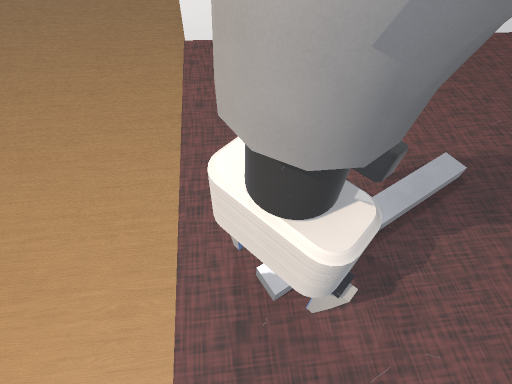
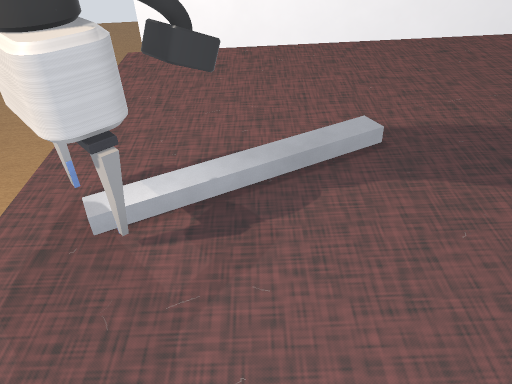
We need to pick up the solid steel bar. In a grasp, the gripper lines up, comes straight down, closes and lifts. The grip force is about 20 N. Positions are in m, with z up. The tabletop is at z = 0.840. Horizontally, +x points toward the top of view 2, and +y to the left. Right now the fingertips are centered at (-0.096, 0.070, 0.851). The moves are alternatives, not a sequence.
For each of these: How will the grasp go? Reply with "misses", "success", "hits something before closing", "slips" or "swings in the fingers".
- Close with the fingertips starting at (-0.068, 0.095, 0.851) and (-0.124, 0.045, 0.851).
swings in the fingers
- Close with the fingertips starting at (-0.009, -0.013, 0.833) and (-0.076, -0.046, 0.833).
hits something before closing
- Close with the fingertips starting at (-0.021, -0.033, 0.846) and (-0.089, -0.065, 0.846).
success
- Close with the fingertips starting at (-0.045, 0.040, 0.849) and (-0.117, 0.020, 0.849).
swings in the fingers
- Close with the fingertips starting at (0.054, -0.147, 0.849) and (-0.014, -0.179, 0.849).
misses
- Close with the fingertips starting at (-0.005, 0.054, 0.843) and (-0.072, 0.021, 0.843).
hits something before closing
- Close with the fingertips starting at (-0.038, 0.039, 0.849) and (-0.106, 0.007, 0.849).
swings in the fingers
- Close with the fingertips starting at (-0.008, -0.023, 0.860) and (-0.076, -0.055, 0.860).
misses
